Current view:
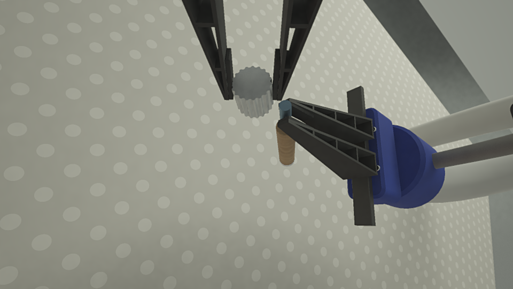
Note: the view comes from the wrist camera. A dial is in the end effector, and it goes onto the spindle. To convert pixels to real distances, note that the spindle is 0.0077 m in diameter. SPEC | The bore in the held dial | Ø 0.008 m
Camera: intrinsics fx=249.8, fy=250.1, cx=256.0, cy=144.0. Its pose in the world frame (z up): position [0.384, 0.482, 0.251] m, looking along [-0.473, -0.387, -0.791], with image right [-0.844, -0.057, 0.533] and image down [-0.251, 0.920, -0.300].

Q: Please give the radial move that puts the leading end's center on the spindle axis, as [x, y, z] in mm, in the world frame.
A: [-12.9, -5.4, 10.5]
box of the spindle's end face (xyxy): [278, 99, 291, 110]

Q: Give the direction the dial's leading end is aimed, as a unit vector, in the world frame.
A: [-0.62, -0.01, -0.79]
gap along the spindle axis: 12.4 mm
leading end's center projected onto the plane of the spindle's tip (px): (257, 113)
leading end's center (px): (255, 102)
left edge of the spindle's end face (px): (278, 106)
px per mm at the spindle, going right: 1.6
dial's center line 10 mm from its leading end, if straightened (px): (253, 92)
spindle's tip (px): (285, 105)

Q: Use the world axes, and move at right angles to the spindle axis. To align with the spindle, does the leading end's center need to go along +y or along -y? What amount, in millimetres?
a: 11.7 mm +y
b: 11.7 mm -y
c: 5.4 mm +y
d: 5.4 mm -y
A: d
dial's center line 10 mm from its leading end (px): (253, 92)
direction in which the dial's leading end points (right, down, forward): [0.10, 0.38, 0.92]

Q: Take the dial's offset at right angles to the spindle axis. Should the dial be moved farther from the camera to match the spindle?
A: Yes

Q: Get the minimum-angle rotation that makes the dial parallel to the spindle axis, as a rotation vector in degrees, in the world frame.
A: [1, 1, 0]
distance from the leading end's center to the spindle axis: 17.5 mm
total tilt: 1°
